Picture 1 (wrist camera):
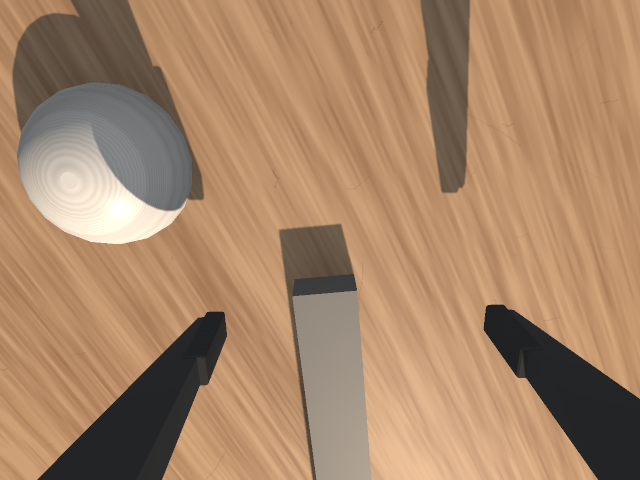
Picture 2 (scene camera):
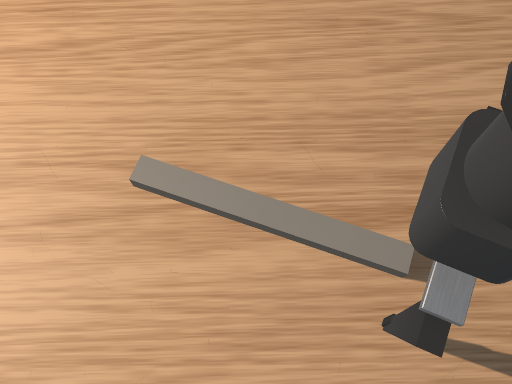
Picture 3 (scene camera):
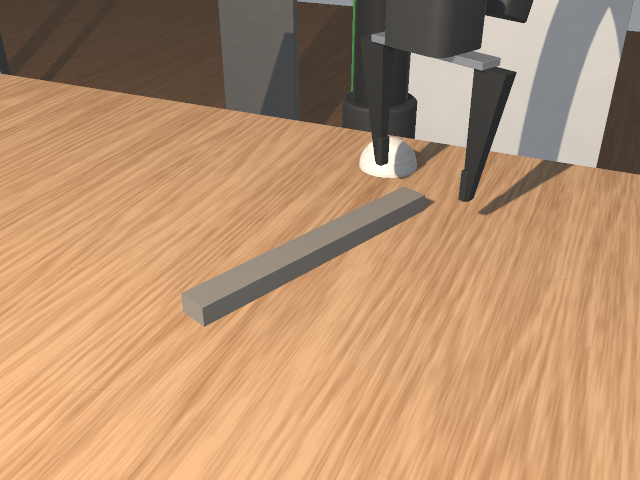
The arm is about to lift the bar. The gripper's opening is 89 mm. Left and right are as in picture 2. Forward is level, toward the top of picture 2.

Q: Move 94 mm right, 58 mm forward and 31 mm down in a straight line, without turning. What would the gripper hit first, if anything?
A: The dome
